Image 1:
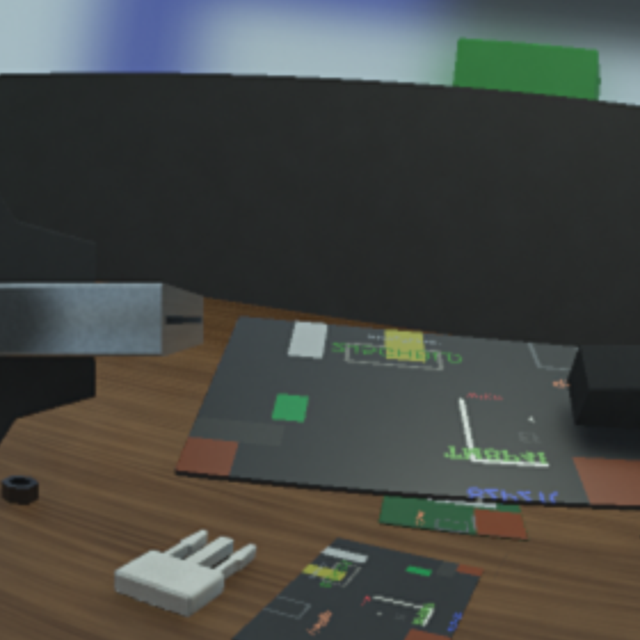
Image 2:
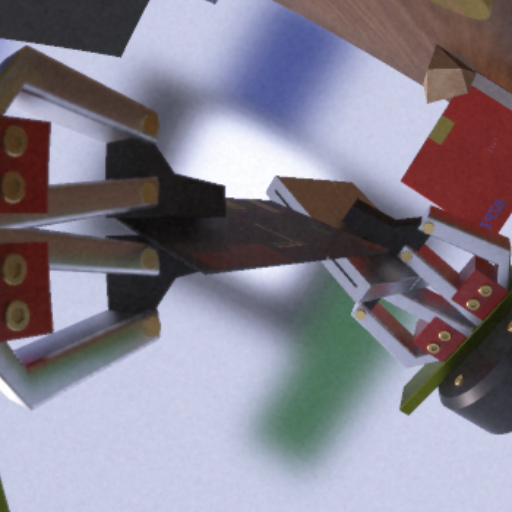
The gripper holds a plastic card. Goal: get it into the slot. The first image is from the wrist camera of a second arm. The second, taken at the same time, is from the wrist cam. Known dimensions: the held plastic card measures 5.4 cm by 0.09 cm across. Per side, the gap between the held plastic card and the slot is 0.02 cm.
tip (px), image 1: (211, 381)
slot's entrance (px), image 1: (187, 320)
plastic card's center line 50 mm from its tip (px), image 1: (524, 409)
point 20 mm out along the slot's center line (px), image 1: (309, 320)
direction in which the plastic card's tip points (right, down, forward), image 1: [-0.99, -0.09, -0.05]
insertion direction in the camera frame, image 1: [-0.99, 0.00, -0.14]
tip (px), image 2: (325, 224)
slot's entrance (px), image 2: (313, 235)
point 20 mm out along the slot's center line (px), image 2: (275, 237)
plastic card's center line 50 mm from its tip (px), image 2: (231, 225)
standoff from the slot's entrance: 4 mm
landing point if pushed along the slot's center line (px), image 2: (332, 224)
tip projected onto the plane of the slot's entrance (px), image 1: (185, 381)

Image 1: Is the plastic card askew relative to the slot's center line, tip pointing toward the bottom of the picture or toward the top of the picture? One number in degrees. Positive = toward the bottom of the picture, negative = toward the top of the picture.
-5

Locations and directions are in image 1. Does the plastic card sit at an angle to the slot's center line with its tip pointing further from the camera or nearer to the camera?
further

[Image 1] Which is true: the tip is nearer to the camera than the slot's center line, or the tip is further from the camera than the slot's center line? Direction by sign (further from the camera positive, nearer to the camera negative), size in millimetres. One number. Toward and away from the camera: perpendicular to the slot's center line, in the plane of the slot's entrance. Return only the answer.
-4

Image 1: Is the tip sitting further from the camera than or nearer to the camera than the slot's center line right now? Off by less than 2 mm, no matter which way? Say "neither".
nearer

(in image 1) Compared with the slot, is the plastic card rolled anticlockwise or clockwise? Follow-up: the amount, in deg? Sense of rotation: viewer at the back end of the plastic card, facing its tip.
anticlockwise, 22 degrees

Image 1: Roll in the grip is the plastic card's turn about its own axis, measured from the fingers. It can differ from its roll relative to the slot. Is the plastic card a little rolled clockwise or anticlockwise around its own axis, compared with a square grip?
clockwise
